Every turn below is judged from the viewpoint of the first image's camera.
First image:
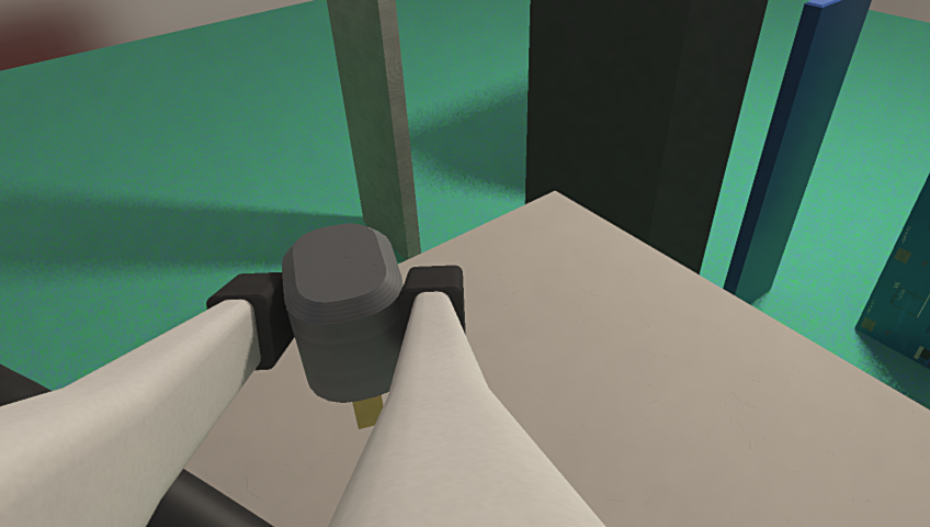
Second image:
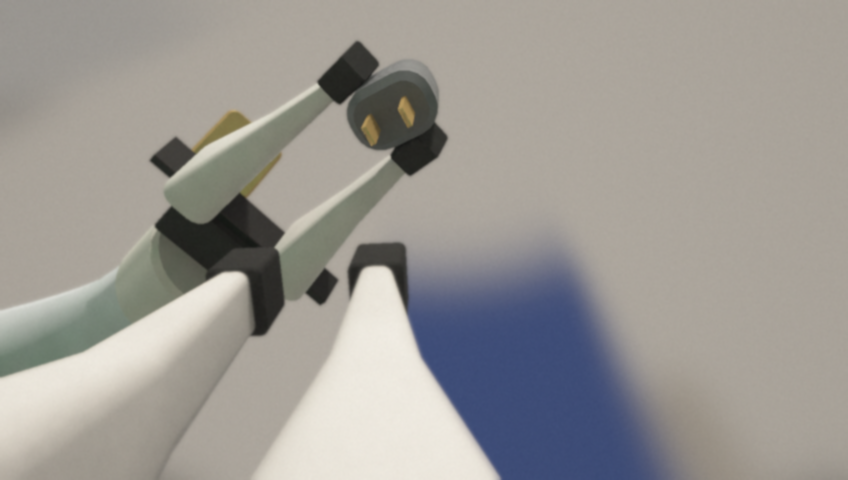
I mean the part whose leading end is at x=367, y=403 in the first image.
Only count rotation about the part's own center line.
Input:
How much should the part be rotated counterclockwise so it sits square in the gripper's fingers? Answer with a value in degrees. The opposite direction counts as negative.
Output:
-15.5

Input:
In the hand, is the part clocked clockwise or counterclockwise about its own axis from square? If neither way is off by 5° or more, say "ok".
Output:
Counterclockwise
